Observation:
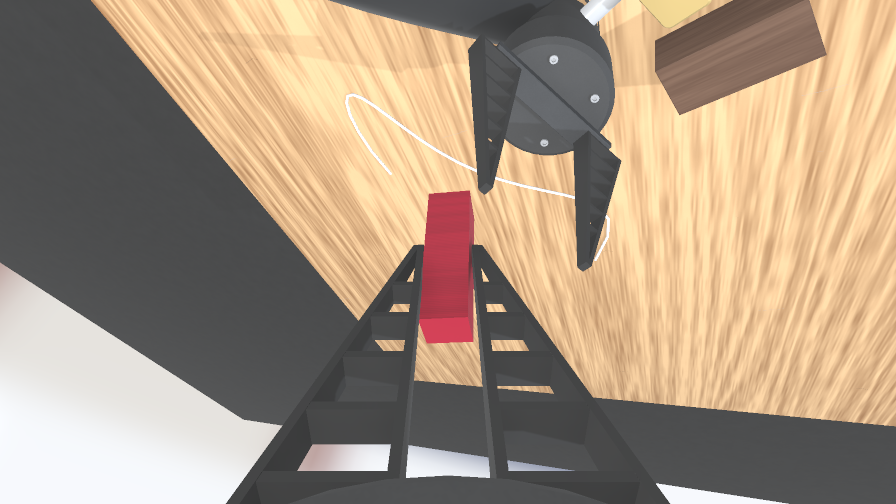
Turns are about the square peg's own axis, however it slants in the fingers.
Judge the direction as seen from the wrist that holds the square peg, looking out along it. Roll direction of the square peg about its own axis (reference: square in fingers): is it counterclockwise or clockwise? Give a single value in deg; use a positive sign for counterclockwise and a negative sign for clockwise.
8
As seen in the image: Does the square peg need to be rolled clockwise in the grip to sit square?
yes
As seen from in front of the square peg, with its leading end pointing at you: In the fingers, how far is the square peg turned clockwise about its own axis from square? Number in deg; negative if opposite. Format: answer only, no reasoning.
8
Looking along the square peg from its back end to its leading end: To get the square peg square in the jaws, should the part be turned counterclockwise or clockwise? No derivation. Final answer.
clockwise
